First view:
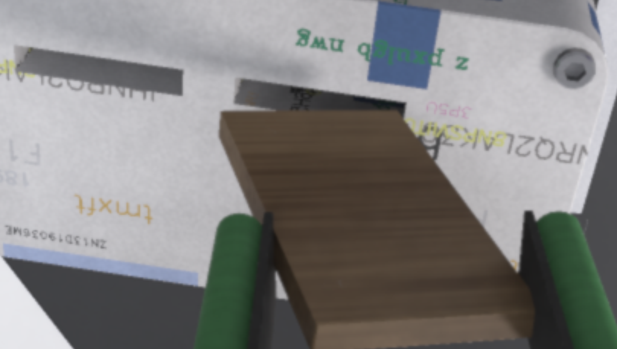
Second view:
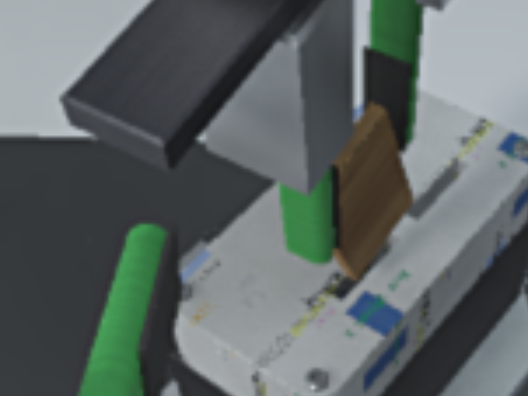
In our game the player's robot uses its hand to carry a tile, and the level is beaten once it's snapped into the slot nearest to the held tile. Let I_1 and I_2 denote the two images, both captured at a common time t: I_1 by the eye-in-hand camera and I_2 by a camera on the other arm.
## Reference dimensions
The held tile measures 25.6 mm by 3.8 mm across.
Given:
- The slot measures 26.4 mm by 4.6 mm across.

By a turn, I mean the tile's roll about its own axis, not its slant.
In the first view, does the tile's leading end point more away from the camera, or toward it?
away
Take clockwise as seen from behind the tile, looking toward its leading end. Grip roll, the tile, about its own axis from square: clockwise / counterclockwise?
clockwise
